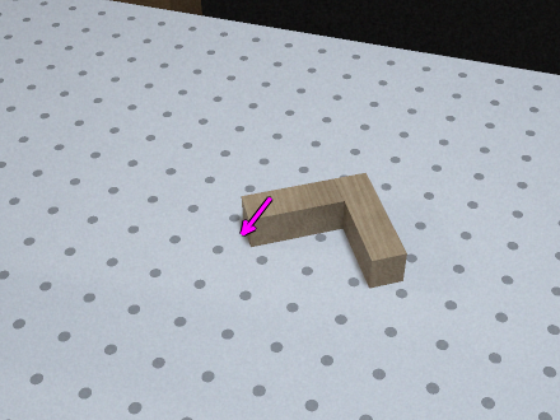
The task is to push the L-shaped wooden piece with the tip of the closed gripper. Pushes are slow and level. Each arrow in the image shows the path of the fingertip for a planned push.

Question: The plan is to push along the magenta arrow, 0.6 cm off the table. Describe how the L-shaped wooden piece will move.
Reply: It slides, and turns counterclockwise by about 20° (seen from above).

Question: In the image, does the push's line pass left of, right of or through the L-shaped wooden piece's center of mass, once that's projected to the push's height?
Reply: Left of it

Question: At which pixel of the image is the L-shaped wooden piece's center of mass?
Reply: (333, 221)

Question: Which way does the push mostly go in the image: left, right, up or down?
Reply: down

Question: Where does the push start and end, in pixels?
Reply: From (269, 199) to (243, 233)
